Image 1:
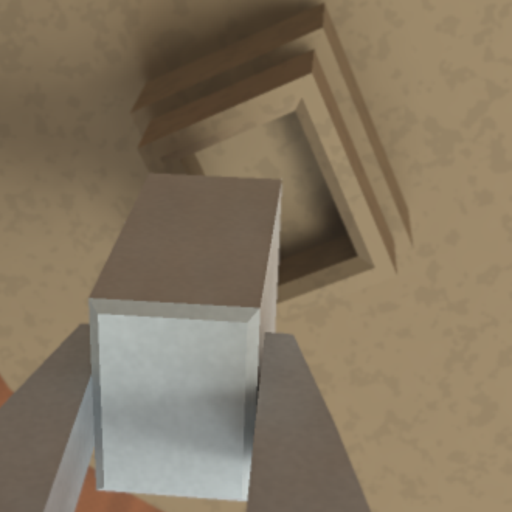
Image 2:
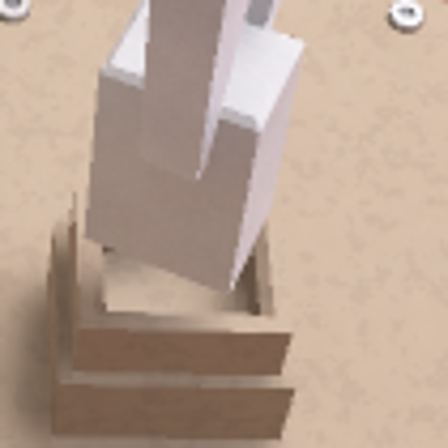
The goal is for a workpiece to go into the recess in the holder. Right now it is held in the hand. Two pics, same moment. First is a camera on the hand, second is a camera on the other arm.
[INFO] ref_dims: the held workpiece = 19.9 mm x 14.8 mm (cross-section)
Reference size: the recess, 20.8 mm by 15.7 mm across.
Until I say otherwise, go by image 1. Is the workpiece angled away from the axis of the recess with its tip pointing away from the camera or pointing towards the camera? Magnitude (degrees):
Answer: Away, 1°
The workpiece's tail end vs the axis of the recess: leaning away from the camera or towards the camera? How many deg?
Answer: Towards, 1°
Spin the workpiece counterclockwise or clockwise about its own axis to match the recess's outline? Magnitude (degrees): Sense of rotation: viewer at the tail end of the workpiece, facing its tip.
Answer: Counterclockwise, 26°
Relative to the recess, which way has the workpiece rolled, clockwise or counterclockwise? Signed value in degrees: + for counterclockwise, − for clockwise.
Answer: -26
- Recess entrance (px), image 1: (269, 213)
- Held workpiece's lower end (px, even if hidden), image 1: (214, 256)
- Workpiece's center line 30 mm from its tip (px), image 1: (180, 380)
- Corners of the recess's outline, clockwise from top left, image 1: (177, 164), (294, 114), (358, 261), (246, 303)
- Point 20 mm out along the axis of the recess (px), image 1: (259, 281)
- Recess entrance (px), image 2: (181, 258)
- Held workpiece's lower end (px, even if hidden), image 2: (177, 228)
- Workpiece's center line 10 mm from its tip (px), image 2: (183, 182)
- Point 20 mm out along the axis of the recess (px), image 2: (199, 170)
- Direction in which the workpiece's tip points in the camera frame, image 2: [-0.01, 0.59, 0.81]
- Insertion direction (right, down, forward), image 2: [-0.04, 0.59, 0.81]
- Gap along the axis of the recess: 14.0 mm
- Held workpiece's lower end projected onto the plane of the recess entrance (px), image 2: (165, 288)
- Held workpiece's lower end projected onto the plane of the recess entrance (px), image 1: (225, 210)
